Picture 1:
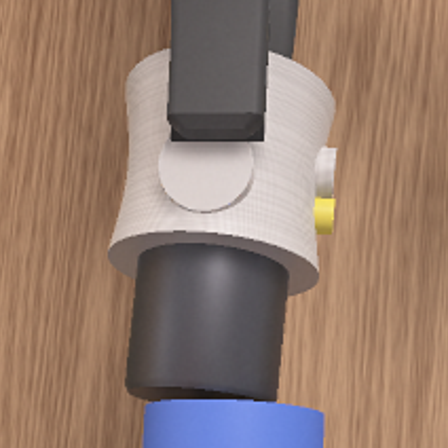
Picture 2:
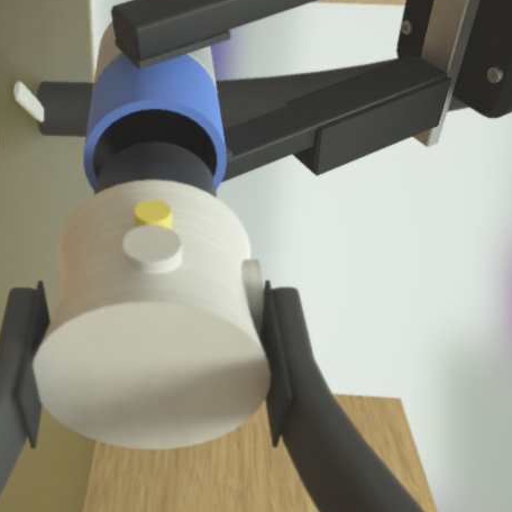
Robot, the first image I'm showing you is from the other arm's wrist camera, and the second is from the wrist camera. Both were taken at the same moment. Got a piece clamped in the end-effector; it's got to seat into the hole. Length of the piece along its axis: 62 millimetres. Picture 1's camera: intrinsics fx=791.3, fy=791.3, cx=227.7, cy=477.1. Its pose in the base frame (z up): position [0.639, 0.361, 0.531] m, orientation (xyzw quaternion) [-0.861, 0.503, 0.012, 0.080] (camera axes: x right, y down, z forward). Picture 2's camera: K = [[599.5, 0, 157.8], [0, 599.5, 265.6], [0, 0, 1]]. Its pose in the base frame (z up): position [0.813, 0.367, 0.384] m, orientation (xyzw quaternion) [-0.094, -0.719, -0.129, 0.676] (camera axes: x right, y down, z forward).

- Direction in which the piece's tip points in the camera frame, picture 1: [-0.10, 0.99, -0.05]
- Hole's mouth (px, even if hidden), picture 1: (234, 411)

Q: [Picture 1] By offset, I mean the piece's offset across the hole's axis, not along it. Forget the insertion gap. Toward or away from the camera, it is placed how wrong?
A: Too far away from the camera

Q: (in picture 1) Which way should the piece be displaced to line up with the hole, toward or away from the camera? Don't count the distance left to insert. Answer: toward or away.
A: toward
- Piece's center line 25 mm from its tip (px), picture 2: (154, 254)
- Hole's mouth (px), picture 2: (155, 164)

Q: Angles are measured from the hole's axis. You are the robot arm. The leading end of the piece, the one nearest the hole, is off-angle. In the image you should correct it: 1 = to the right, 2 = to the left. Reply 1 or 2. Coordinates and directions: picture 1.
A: 1

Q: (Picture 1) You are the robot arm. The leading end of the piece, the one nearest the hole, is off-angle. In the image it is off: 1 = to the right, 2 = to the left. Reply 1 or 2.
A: 2
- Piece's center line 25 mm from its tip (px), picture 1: (212, 279)

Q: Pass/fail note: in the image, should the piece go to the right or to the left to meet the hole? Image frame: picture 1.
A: To the right

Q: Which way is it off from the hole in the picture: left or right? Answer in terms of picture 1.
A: Left
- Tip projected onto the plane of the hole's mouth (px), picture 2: (155, 187)
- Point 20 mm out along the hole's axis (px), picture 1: (239, 314)
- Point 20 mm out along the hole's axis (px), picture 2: (155, 214)

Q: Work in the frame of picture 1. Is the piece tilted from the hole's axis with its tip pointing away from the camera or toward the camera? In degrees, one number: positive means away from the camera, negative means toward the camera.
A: -1
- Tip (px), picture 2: (155, 191)
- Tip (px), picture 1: (200, 400)
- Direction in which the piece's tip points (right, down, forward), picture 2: [0.01, -0.67, 0.74]
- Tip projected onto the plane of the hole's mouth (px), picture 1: (199, 410)
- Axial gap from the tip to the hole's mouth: 2.1 mm
